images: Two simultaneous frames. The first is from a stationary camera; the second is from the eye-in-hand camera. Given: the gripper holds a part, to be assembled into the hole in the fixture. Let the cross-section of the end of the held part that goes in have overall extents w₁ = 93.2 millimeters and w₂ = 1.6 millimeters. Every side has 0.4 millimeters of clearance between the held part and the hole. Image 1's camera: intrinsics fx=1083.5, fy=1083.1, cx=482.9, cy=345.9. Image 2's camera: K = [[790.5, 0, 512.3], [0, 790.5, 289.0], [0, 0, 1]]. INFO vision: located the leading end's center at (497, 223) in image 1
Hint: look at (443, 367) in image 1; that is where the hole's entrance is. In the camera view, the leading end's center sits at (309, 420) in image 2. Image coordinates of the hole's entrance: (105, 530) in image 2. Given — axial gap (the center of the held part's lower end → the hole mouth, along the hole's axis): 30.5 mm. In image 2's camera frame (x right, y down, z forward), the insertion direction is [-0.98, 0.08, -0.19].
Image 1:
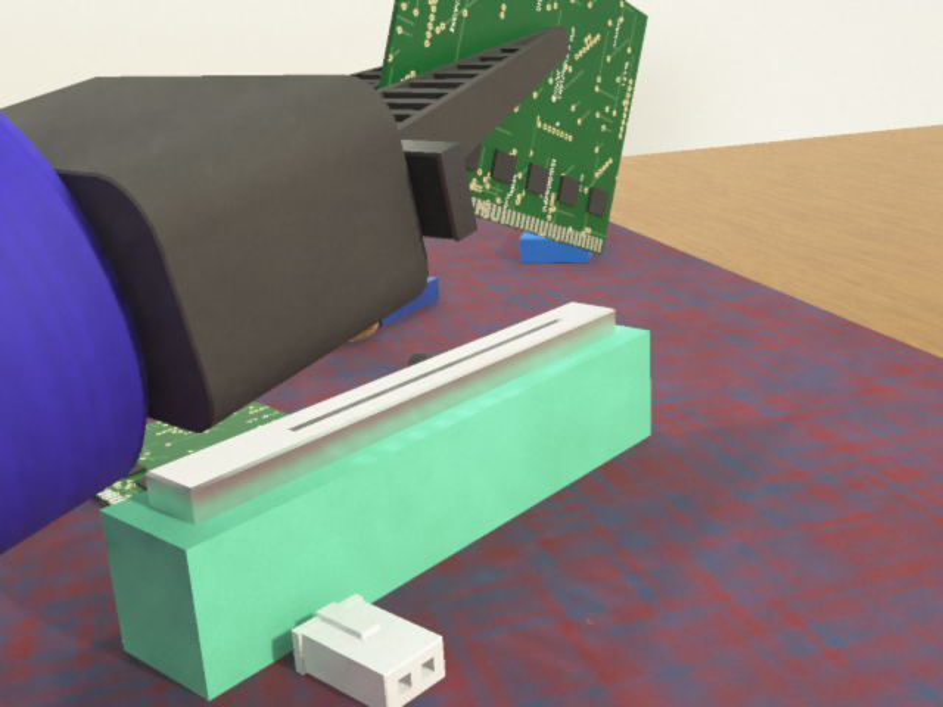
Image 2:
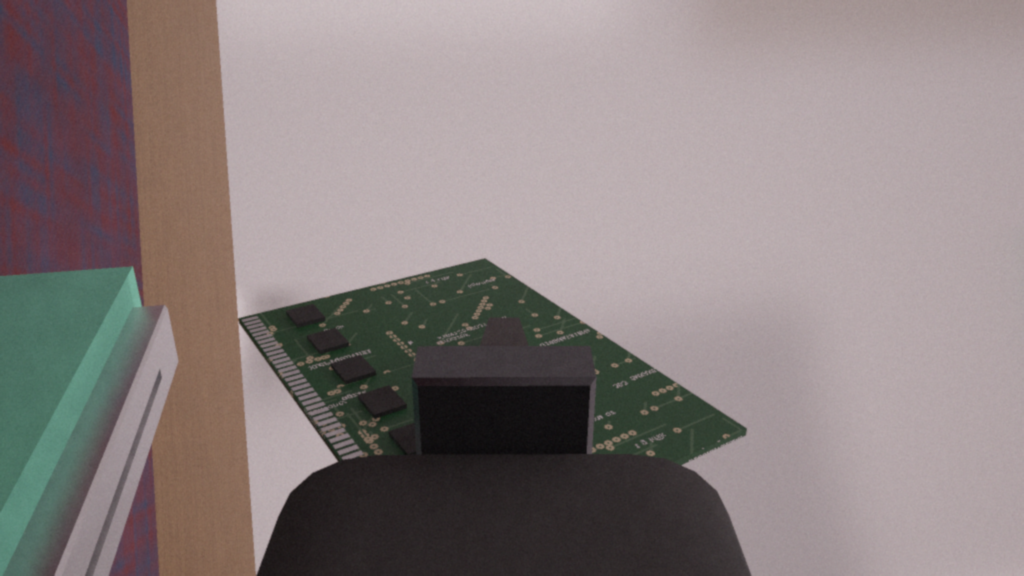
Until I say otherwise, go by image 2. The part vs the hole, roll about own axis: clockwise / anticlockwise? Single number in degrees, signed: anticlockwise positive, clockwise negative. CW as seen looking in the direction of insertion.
0
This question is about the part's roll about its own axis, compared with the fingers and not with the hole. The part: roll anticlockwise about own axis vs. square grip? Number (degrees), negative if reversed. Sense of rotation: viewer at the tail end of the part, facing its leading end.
0
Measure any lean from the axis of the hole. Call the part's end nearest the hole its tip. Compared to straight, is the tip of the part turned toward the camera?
Yes
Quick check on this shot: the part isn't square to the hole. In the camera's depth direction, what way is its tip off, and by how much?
Toward the camera, 17°
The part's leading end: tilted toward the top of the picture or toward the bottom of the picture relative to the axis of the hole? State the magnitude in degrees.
down, 12 degrees
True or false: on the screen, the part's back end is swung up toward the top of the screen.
True
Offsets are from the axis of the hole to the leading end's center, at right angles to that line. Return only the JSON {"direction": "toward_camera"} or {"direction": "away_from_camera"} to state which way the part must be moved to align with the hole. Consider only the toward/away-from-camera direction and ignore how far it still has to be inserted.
{"direction": "toward_camera"}
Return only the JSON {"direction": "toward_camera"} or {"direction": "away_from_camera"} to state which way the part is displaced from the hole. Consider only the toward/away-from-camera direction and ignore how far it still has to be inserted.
{"direction": "away_from_camera"}
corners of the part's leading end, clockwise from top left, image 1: (368, 184), (373, 184), (597, 253), (592, 252)
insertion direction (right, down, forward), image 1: [0.05, 0.95, 0.30]
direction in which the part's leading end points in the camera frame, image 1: [-0.19, 0.98, 0.02]
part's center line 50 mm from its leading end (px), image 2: (529, 349)
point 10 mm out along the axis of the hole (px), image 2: (173, 521)
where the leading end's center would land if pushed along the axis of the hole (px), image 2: (136, 439)
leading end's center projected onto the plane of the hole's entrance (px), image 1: (503, 341)
